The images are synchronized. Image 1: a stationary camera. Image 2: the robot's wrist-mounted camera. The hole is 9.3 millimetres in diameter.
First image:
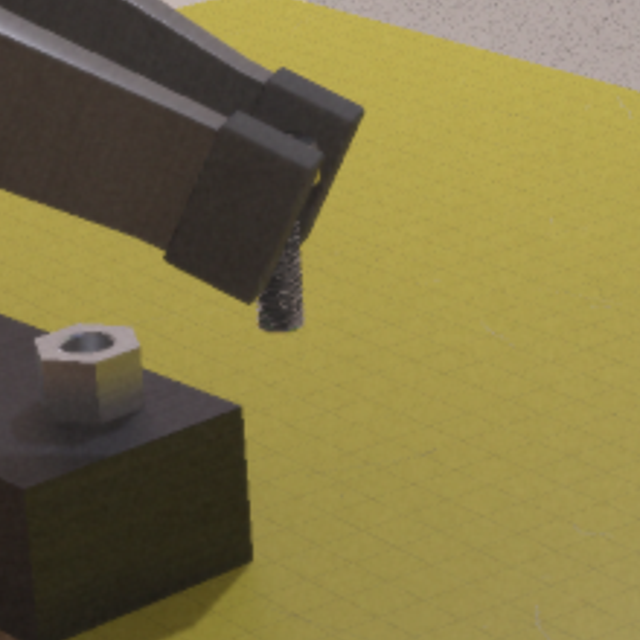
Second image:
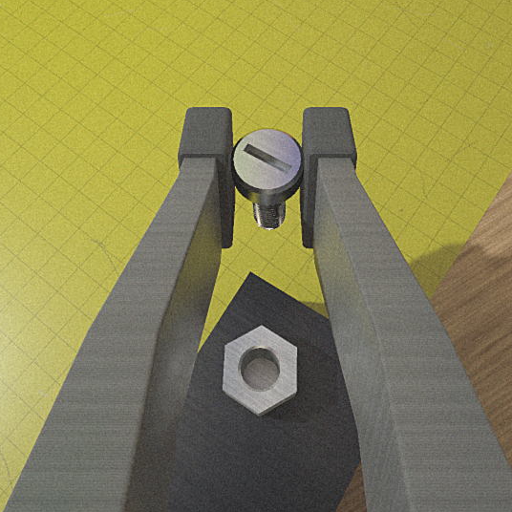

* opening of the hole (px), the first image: x=86, y=342
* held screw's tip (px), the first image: x=281, y=326
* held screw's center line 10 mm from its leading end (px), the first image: x=278, y=268
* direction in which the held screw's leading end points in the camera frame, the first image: [0.08, 0.96, 0.28]
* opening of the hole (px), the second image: x=260, y=368
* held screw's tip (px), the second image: x=269, y=215
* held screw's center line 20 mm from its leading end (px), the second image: x=268, y=182
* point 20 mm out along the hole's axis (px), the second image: x=258, y=355
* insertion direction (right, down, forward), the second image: [0.01, 0.44, 0.90]
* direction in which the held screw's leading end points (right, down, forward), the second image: [0.02, 0.45, 0.90]
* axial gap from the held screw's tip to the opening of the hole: 5.8 mm
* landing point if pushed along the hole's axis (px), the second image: x=269, y=223
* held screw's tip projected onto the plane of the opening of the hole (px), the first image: x=283, y=358

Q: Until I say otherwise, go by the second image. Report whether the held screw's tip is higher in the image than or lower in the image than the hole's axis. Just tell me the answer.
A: higher

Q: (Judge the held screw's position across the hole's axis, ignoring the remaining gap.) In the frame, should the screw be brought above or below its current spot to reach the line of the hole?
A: Below

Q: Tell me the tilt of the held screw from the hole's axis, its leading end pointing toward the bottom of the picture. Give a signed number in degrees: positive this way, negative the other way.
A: 0
